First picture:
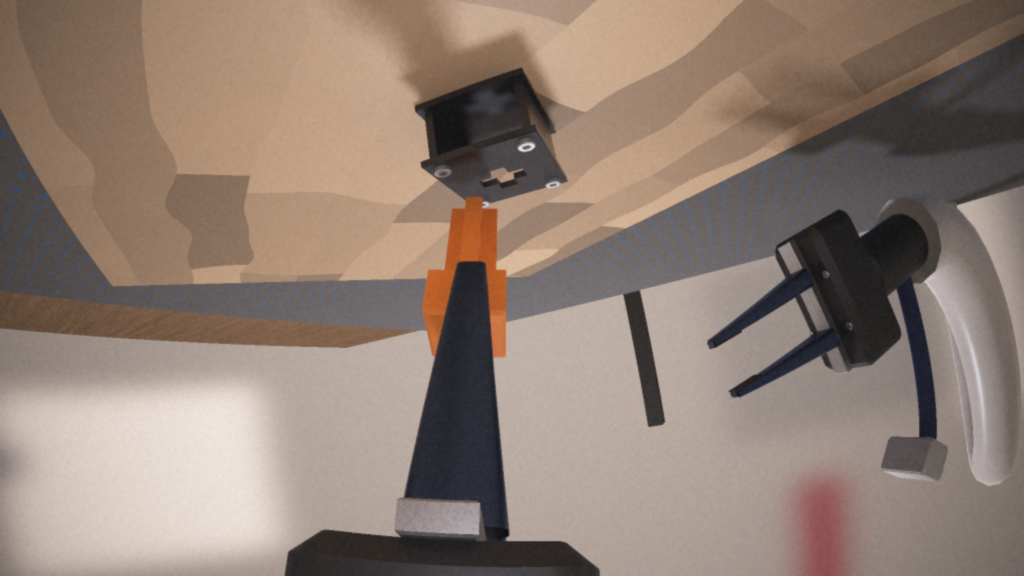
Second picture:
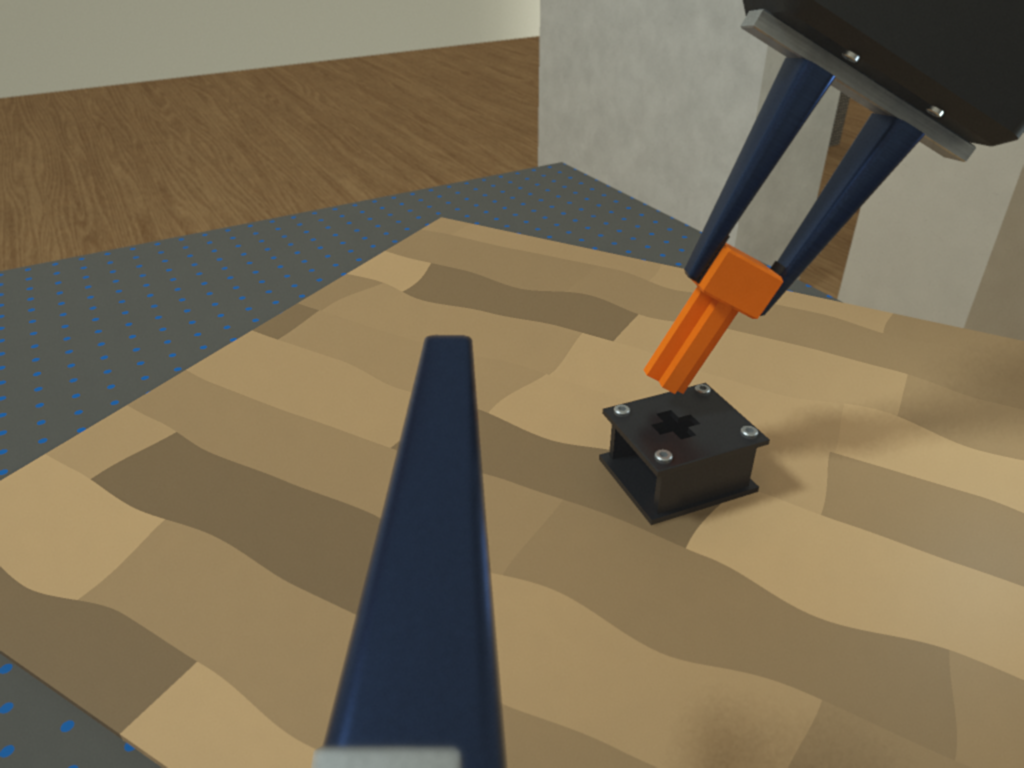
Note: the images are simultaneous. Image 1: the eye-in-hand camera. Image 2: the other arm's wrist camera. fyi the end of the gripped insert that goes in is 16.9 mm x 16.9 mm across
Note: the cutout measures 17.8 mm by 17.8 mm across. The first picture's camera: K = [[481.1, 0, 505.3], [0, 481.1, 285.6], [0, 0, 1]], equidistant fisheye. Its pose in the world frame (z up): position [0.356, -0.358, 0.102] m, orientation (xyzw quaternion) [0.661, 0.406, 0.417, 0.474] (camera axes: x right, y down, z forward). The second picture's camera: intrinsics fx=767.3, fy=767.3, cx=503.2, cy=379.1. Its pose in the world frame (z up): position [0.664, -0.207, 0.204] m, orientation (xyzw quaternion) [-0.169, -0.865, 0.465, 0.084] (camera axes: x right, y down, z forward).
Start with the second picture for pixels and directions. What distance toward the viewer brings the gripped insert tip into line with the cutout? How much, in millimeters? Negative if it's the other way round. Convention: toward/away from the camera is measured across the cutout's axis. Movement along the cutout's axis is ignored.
+11.1

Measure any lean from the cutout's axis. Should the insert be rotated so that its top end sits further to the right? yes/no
no

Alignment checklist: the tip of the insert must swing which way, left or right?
right

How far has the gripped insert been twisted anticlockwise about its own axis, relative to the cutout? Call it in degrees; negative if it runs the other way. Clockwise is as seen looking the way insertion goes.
-22

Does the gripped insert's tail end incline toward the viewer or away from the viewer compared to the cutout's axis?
away

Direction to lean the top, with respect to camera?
Toward the camera.

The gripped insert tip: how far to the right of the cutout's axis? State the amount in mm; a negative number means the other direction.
-6.8

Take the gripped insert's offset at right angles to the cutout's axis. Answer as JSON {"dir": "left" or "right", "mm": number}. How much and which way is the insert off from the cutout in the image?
{"dir": "left", "mm": 6.8}
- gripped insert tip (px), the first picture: (475, 214)
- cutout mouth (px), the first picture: (503, 178)
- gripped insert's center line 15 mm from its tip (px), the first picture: (473, 241)
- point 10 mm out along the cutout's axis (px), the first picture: (507, 202)
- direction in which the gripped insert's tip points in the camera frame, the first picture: [0.00, -0.75, 0.66]
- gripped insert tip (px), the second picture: (663, 381)
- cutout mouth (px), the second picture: (675, 424)
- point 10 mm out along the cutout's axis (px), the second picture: (678, 403)
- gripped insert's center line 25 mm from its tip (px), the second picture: (698, 327)
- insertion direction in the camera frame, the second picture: [0.01, 0.83, 0.55]
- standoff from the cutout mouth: 11.4 mm
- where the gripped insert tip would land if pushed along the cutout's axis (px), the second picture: (660, 405)
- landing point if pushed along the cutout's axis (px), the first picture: (470, 187)
